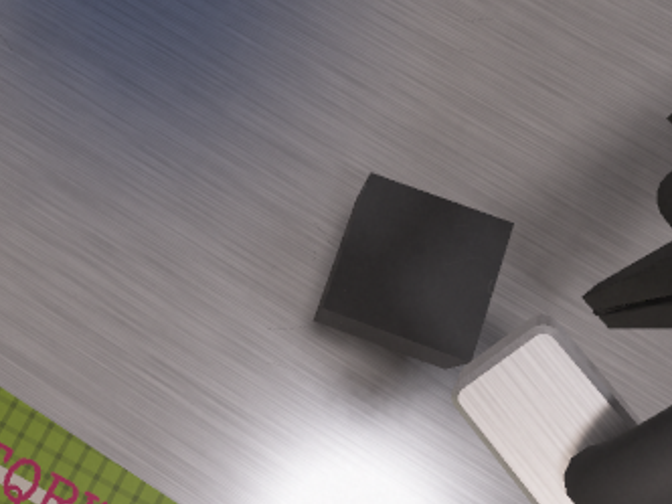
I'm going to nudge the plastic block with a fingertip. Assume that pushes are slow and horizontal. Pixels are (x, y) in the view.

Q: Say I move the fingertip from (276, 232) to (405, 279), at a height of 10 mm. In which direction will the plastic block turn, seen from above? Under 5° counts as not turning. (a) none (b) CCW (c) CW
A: a
